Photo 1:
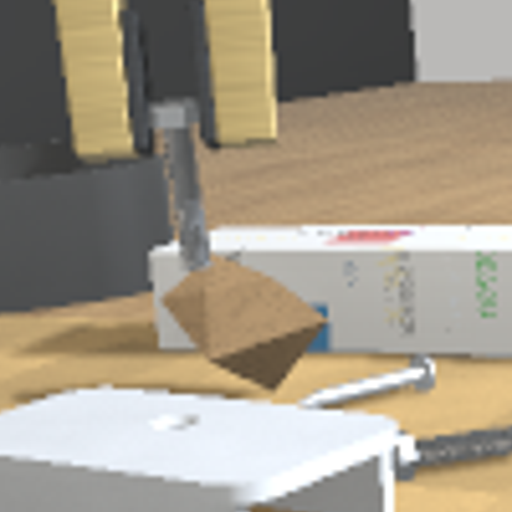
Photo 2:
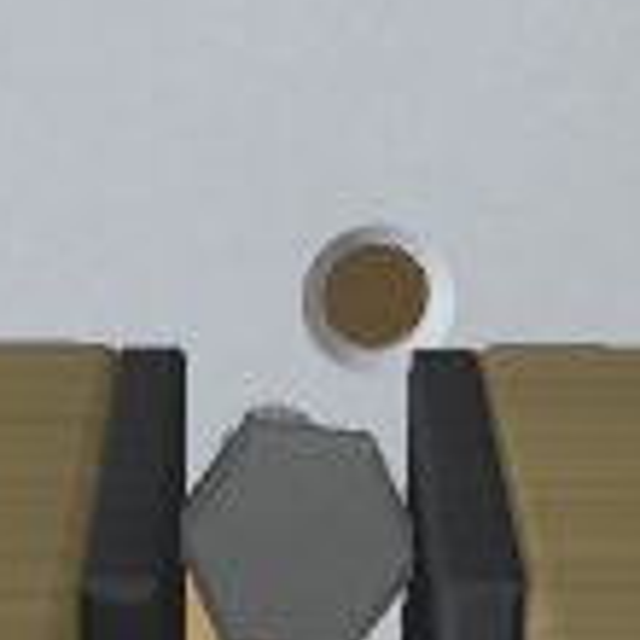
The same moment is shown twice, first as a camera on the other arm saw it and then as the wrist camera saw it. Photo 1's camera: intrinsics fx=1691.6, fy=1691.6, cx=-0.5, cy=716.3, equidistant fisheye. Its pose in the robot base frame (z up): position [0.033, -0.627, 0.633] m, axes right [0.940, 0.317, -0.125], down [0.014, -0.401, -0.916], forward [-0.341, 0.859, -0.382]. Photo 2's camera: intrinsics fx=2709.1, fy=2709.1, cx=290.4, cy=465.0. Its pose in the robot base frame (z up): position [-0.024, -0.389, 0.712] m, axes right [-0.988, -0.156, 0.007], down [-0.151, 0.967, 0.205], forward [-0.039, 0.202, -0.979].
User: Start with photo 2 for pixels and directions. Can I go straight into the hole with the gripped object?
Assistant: No. Tilt the gripped object's back end 5° down in the image, pivoting on its tip. Shift the gripped object 5.6 mm right and 3.5 mm up in the image. Then guide it straight in.
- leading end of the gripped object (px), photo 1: (197, 266)
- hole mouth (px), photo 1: (176, 421)
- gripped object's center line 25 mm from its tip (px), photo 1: (174, 113)
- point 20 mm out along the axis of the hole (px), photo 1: (163, 299)
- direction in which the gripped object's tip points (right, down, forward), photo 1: [0.17, 0.87, 0.46]
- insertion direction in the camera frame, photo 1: [0.12, 0.92, 0.38]
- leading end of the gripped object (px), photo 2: (272, 458)
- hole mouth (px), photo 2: (377, 300)
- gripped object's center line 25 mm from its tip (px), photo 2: (297, 539)
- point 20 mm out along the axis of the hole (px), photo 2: (394, 364)
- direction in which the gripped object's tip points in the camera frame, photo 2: [-0.04, -0.12, 0.99]
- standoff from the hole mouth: 24.3 mm
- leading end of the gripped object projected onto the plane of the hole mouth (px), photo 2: (272, 366)
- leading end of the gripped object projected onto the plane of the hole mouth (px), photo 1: (211, 414)
